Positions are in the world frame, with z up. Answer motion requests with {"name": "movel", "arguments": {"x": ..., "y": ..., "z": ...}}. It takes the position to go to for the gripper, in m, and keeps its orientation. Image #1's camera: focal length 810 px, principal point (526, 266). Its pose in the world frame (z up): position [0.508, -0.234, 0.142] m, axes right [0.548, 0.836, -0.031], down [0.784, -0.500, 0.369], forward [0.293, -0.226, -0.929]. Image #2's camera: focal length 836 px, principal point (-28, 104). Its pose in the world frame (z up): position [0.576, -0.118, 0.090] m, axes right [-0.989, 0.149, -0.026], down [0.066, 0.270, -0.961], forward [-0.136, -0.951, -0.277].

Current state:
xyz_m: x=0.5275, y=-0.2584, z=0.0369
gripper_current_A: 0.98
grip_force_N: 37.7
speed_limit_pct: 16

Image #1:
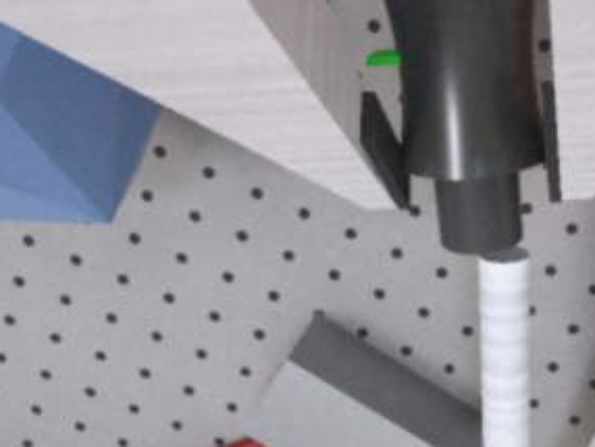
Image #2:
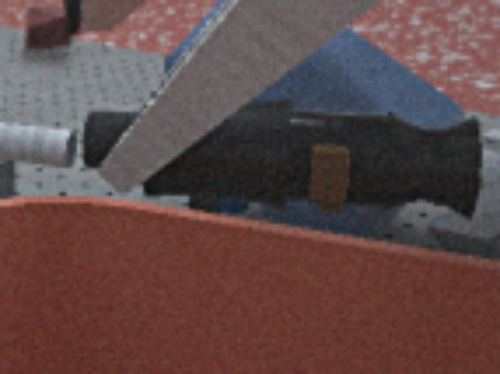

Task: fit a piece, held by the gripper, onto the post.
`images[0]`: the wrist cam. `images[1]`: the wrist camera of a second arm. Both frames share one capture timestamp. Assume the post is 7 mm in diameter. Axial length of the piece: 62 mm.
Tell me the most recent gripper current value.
0.98 A
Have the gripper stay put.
{"name": "movel", "arguments": {"x": 0.5275, "y": -0.2584, "z": 0.0369}}
